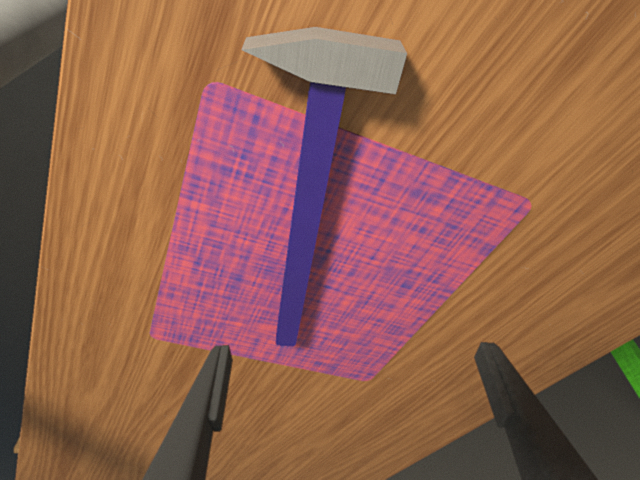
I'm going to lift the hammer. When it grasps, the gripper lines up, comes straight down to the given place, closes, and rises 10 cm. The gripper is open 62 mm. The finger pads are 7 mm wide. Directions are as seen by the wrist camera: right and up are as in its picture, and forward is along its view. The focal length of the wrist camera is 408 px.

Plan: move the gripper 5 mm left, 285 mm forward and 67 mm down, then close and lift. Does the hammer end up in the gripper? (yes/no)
no
